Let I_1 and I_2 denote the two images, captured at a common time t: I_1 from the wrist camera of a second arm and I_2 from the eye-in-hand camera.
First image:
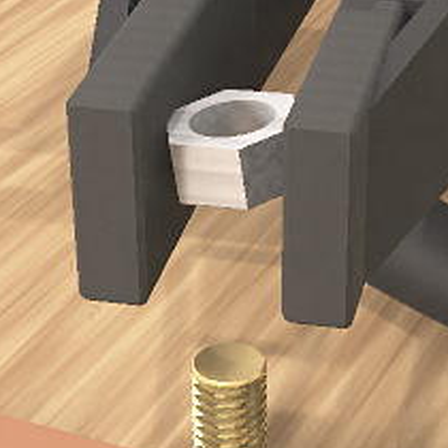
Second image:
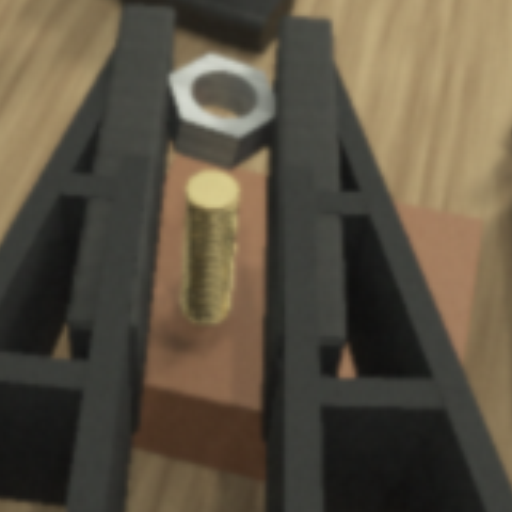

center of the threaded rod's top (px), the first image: (228, 362)
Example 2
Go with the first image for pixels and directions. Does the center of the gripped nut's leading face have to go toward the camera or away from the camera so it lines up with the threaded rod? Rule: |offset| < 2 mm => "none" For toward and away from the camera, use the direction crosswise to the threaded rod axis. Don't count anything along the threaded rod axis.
toward
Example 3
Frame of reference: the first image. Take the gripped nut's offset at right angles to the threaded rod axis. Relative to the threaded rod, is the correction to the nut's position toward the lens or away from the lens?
Toward the lens
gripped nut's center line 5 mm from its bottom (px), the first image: (232, 119)
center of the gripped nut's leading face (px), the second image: (214, 130)
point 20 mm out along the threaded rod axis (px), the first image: (225, 130)
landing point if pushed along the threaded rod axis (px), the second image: (209, 220)
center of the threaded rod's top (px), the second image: (212, 189)
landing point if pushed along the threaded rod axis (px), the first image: (243, 331)
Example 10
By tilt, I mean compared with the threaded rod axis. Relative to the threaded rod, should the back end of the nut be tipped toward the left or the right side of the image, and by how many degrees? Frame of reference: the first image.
Toward the right side, 7 degrees
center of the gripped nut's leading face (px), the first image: (241, 179)
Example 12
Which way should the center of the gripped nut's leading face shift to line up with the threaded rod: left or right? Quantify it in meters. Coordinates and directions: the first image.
0.0012 m left
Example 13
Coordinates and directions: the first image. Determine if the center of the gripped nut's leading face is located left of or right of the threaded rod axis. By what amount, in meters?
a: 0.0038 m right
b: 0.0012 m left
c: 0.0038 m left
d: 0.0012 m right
d
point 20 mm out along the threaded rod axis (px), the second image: (221, 52)
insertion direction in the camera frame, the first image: [-0.04, 0.86, 0.51]
